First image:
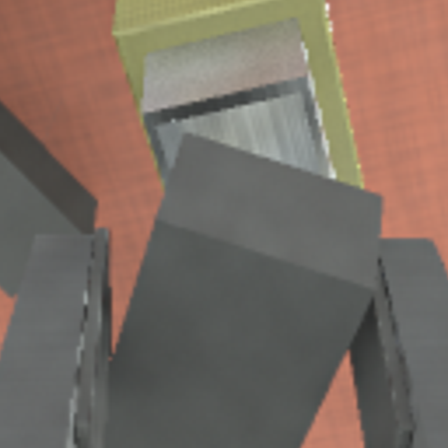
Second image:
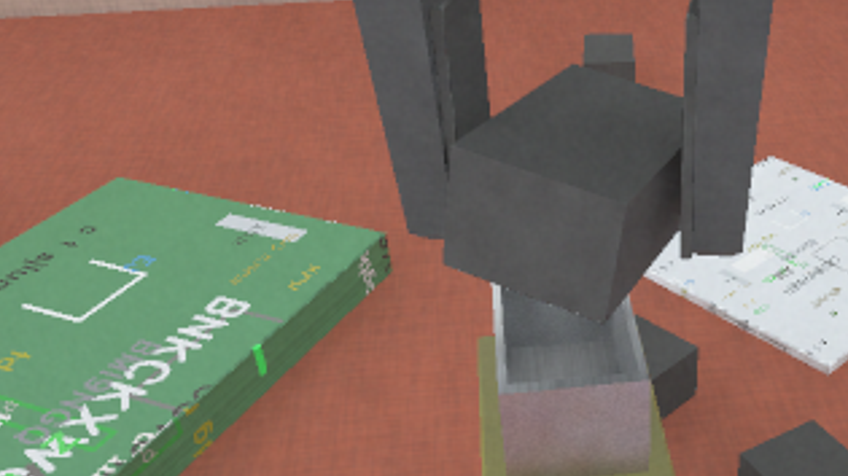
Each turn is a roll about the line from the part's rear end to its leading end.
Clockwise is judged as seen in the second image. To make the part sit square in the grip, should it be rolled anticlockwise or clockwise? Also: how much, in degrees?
14° anticlockwise
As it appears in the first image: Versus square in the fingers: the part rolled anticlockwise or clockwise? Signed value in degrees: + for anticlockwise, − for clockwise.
-14
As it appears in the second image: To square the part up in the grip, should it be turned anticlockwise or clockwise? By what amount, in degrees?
14° anticlockwise
